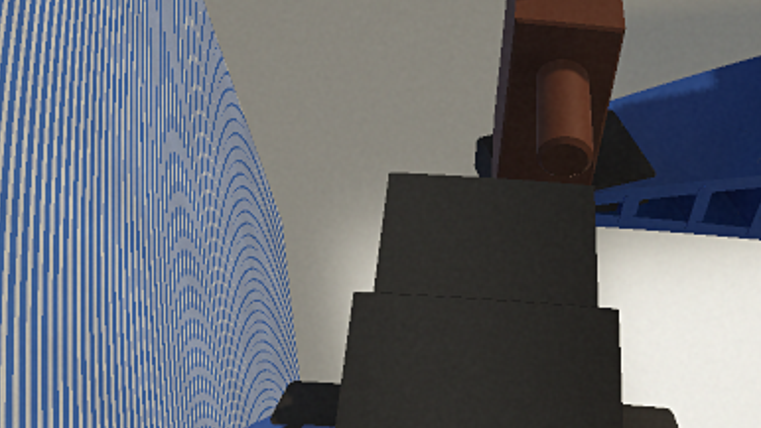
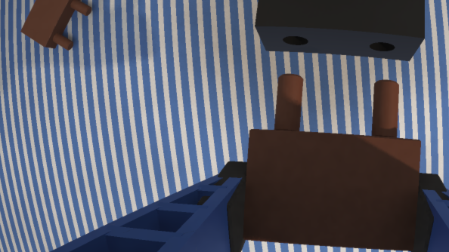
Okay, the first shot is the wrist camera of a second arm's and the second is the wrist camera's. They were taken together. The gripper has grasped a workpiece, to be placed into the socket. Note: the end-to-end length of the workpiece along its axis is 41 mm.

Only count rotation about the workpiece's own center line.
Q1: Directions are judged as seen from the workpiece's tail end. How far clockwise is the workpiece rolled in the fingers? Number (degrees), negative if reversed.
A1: 0

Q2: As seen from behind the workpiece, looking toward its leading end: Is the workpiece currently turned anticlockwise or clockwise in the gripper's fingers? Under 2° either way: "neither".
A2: neither

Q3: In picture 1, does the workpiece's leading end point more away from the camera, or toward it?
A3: toward
